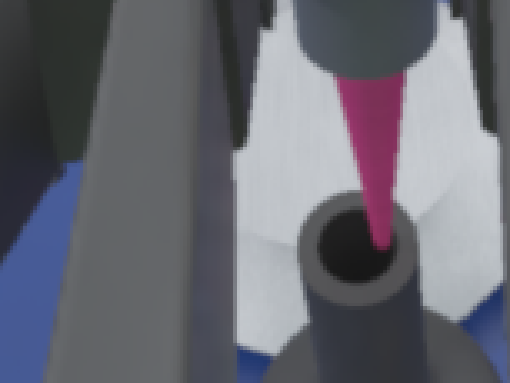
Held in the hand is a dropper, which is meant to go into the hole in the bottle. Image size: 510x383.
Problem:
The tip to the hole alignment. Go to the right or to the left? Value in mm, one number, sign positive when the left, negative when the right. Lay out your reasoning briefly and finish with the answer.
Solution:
Tip at x=382, y=242, hole at x=357, y=245
Gap along the axis ≈ 0.3 mm
Pushed straight in, it lands at x=382, y=243
Its miss has a component of 25.3 px to the right
Scale that way ≈ 6.89 px/mm
Offset = 25.3 / 6.89 = 3.7 mm
Answer: 3.7
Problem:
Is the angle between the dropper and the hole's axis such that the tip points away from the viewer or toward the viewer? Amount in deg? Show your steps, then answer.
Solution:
If it were straight, the dropper would be seen about 30° from end-on
It's seen about 37° from end-on
Its top leans 37 - 30 = 7° away from the viewer, so its tip points toward the viewer
Answer: 7 deg toward
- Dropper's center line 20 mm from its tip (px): x=375, y=146
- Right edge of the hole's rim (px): x=397, y=240
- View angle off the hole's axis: 30 deg
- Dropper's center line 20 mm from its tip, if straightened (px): x=374, y=162
